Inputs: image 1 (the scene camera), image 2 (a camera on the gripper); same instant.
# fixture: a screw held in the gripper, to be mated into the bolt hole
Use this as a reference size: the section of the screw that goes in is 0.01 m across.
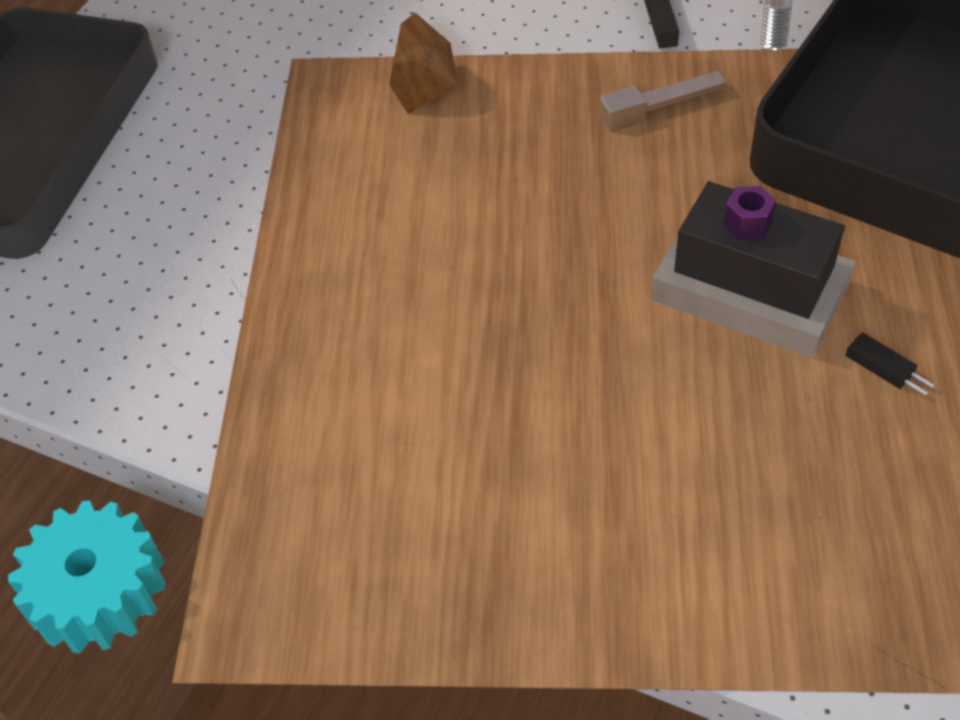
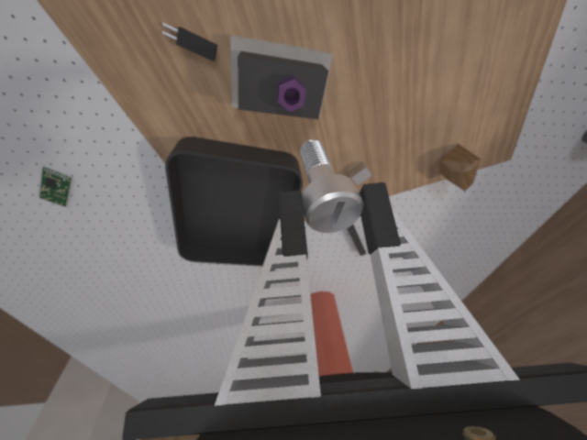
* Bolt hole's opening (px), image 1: (751, 201)
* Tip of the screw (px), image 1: (774, 43)
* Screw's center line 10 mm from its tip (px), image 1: (776, 19)
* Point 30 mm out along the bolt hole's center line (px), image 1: (760, 148)
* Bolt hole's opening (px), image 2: (291, 96)
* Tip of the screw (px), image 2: (311, 149)
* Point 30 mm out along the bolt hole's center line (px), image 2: (296, 110)
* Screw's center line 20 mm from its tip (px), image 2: (322, 179)
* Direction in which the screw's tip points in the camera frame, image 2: [-0.15, -0.75, 0.65]
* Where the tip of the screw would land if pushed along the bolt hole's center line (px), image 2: (293, 96)
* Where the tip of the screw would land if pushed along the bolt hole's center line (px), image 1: (748, 200)
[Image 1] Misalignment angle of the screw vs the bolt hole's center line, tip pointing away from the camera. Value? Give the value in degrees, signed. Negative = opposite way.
-7
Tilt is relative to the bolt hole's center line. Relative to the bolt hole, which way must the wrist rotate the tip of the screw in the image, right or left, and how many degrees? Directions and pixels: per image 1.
Left, 3 degrees
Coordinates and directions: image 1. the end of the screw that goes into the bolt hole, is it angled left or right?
right
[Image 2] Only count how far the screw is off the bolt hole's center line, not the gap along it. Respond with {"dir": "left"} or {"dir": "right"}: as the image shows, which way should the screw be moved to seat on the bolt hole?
{"dir": "left"}
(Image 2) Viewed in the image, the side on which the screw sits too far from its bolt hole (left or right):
Right
